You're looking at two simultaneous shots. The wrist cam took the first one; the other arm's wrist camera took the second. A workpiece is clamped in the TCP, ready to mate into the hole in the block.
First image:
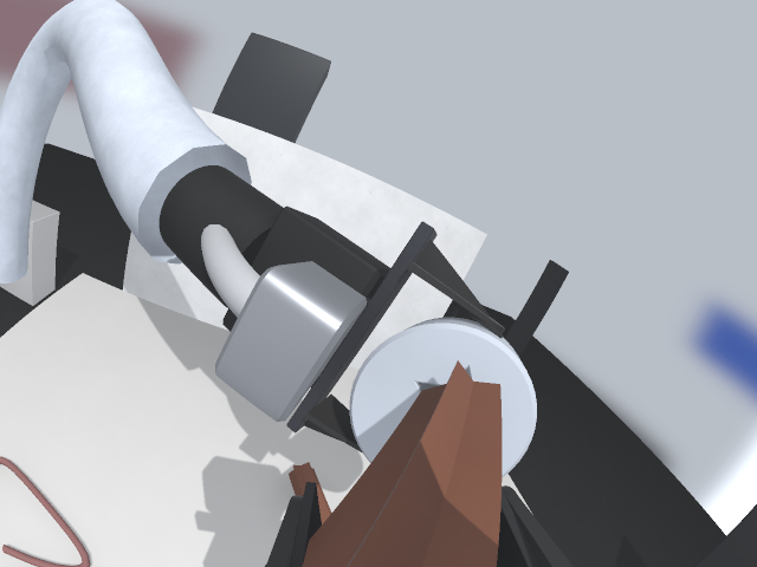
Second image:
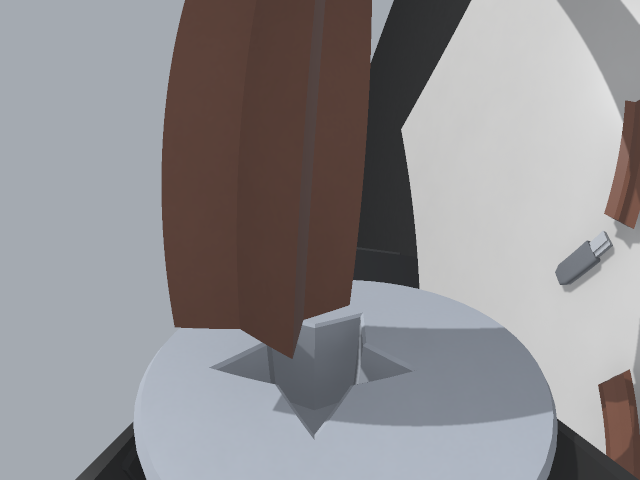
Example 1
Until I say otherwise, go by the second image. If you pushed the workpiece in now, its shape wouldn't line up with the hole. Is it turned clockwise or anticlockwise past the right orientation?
It's turned anticlockwise past it.
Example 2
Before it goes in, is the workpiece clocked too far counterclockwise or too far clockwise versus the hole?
counterclockwise
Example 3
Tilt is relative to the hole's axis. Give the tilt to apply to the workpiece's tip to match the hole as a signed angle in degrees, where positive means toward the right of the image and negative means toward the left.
+3°
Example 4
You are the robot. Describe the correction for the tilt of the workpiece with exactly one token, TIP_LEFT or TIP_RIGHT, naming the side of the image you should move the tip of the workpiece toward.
TIP_RIGHT
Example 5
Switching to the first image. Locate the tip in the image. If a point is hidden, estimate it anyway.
(461, 399)
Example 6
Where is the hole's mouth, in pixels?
(452, 409)
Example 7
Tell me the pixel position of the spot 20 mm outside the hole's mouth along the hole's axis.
(446, 432)
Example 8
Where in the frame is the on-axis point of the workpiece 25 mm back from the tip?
(451, 435)
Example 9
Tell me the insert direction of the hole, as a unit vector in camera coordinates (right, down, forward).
[0.32, 0.03, 0.95]
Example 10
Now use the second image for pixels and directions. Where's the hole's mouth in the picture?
(314, 353)
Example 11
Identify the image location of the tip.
(261, 304)
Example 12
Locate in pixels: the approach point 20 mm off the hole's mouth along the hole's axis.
(315, 234)
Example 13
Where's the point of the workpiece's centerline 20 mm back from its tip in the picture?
(264, 161)
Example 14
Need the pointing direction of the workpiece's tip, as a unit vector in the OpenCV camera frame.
[-0.07, 0.97, 0.24]
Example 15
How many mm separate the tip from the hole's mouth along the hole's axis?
9.9 mm
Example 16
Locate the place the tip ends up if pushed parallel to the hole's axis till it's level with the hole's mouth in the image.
(266, 356)
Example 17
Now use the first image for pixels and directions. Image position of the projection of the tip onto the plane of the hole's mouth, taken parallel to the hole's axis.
(463, 390)
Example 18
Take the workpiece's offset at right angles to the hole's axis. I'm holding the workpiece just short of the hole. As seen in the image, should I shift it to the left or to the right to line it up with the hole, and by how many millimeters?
To the left, 2.3 mm
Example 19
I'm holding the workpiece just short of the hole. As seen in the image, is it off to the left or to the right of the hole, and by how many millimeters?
To the right, 2.3 mm
